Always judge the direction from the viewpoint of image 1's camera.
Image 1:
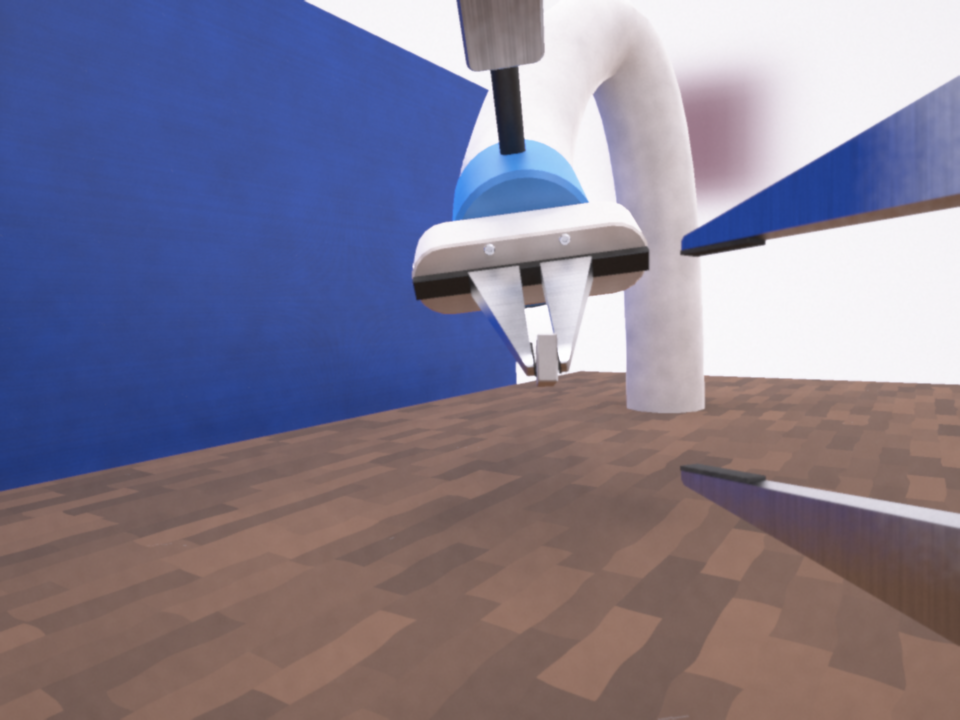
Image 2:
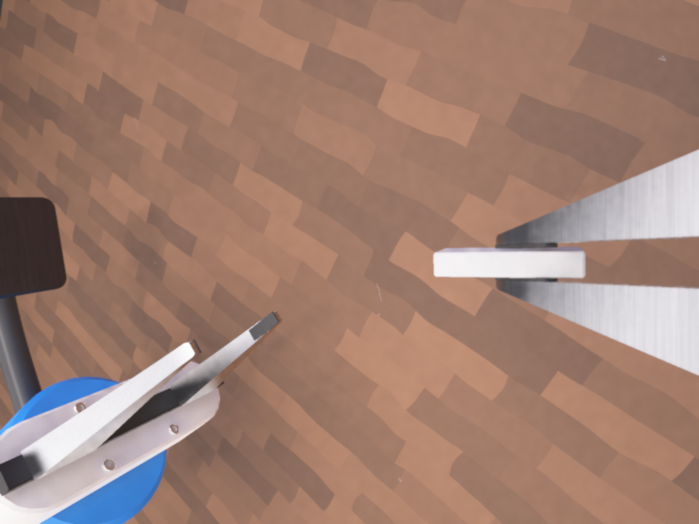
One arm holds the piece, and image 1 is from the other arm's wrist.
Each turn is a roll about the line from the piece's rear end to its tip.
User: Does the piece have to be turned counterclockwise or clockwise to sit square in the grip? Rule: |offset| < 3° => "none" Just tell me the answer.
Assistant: counterclockwise
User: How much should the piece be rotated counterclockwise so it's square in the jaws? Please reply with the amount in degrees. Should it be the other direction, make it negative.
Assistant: 6
